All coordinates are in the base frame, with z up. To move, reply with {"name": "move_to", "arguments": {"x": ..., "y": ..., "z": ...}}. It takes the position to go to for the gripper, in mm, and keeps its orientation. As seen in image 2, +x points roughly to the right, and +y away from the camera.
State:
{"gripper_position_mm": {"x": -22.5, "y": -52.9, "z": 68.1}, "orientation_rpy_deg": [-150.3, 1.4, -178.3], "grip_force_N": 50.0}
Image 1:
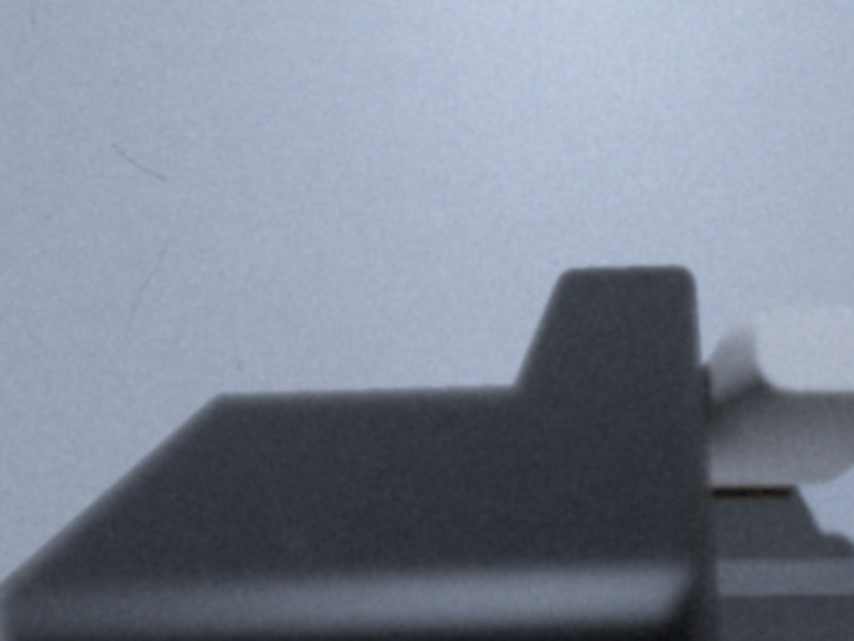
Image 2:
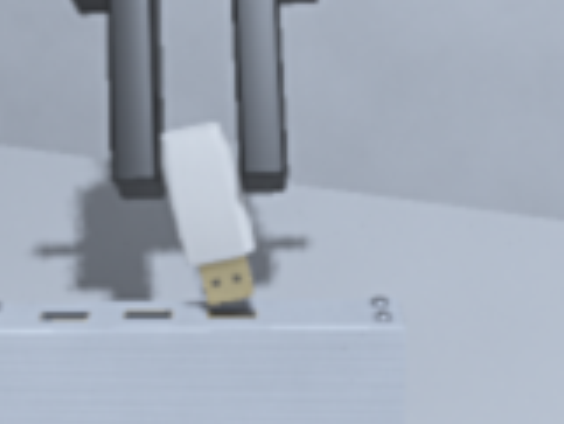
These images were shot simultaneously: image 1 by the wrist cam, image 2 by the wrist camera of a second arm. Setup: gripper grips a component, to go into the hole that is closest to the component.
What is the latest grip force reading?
50.0 N
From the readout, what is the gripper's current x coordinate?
-22.5
